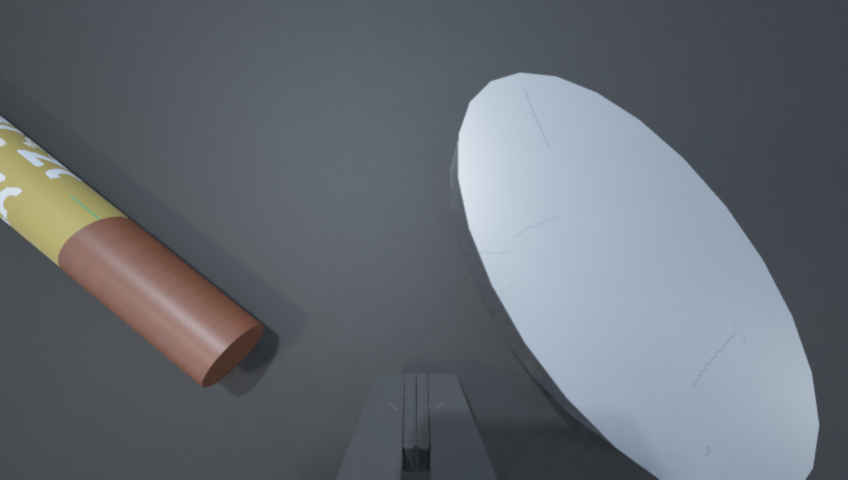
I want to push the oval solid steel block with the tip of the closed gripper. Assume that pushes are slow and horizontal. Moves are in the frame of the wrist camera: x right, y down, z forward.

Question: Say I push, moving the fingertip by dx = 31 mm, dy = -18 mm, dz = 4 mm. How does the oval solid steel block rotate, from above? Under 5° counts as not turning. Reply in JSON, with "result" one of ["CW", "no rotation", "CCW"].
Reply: {"result": "no rotation"}
